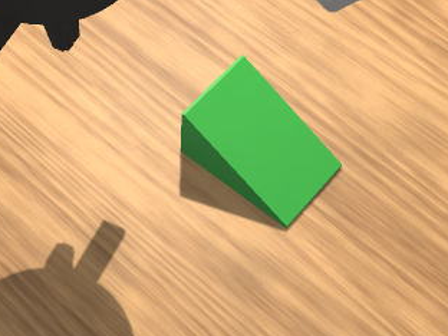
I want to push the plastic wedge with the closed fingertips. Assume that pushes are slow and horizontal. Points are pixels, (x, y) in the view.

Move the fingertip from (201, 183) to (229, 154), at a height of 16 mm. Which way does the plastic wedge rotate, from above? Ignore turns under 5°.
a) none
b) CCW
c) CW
a
